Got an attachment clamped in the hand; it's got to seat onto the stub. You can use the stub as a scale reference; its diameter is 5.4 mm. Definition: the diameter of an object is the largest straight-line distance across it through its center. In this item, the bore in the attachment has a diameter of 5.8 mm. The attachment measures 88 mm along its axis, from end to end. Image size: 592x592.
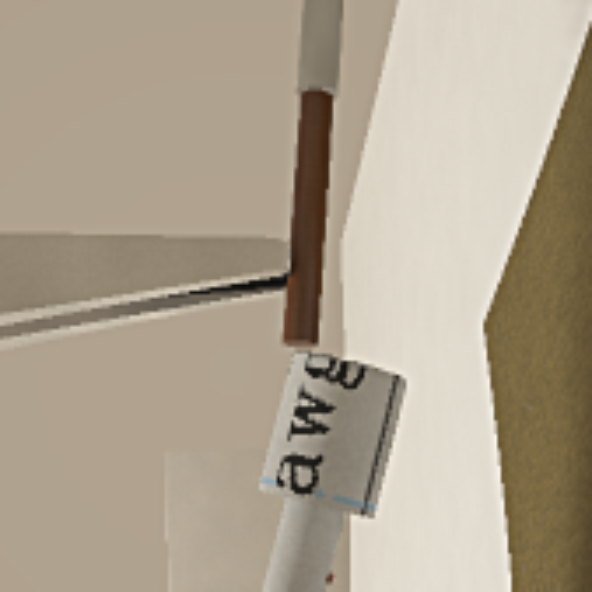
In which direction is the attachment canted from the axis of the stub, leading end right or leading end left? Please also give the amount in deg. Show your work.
Leading end at (350, 367)
30 mm back along its center line: (299, 568)
If it were straight, that would be at (334, 574)
The difference has a component of 35.1 px left
At about 6.96 px/mm, that's 35.1 / 6.96 = 5.0 mm
Its rear end leans asin(5.0 / 30) = 10° that way, so its leading end points right
Final answer: right, 10 deg

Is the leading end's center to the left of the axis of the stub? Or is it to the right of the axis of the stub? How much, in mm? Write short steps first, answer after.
Leading end at (350, 367), stub at (299, 344)
Gap along the axis ≈ 3.4 mm
Pushed straight on, it lands at (351, 345)
Its miss has a component of 51.7 px right
Scale that way ≈ 6.77 px/mm
Offset = 51.7 / 6.77 = 7.6 mm
Final answer: right, 7.6 mm
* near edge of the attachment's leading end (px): (351, 360)
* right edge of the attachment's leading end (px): (407, 381)
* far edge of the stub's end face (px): (300, 347)
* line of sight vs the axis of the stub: 79 deg
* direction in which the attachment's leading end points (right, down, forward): [0.25, -0.96, 0.09]
